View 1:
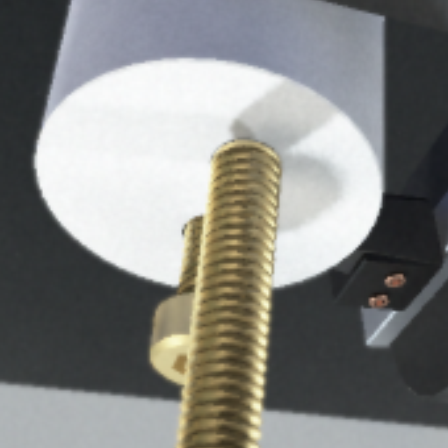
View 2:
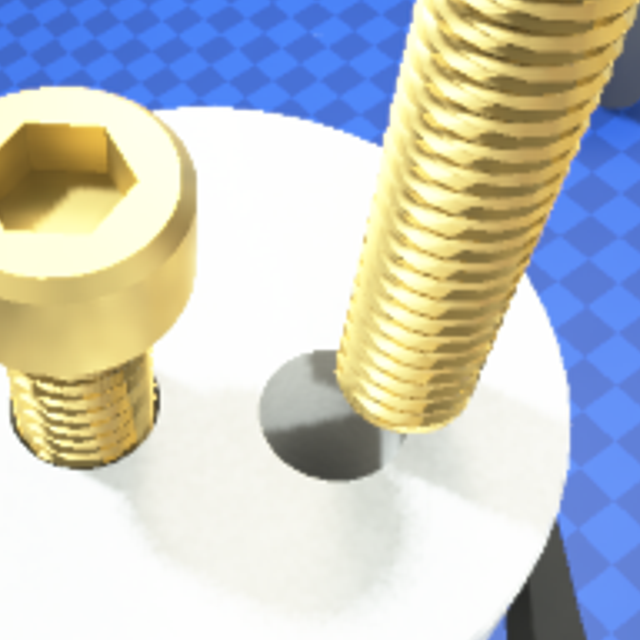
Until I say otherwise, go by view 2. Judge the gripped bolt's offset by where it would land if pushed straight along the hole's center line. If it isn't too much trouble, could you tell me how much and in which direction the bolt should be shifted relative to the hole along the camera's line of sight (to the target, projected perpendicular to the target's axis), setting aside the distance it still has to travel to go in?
2 mm toward the camera
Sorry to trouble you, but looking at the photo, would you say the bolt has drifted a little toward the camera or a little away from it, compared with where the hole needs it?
away
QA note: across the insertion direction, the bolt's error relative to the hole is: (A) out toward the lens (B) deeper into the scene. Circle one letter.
B
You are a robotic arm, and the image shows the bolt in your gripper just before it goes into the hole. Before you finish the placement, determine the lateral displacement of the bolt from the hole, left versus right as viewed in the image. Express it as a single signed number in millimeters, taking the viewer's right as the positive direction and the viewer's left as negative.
+4 mm
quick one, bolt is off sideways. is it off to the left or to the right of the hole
to the right
